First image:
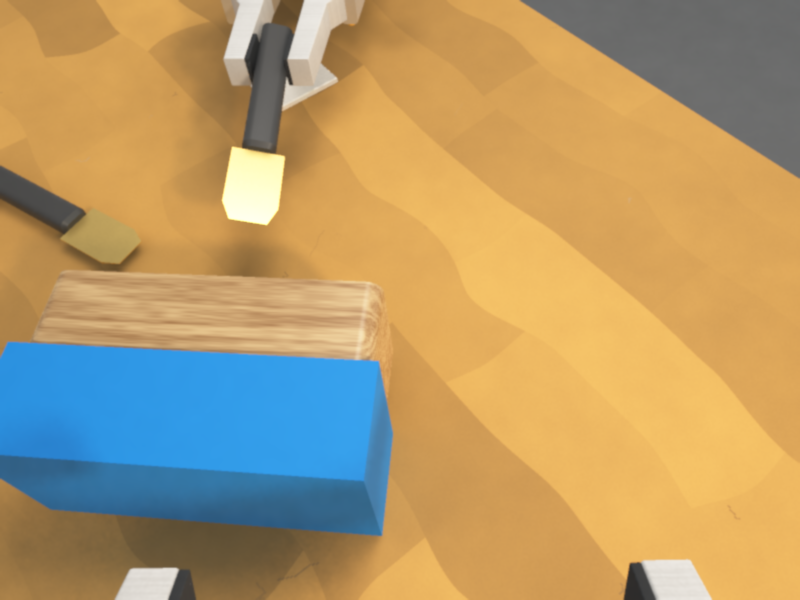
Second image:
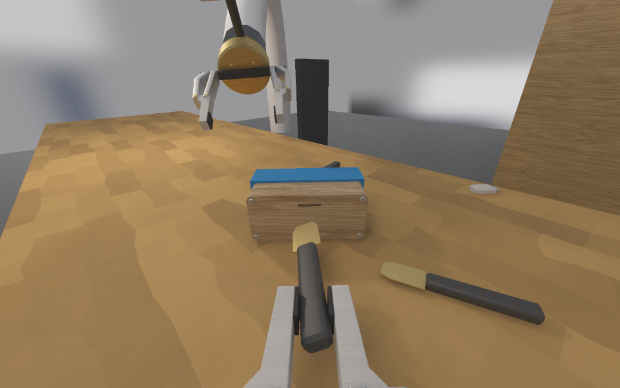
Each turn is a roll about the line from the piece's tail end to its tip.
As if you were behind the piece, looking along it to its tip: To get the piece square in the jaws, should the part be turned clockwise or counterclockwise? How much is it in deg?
19° clockwise

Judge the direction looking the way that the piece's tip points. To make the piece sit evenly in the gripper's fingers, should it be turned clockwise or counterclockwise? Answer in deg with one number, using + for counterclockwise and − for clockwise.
-19

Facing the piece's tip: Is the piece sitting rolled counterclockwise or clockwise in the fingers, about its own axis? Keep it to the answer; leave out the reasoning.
clockwise
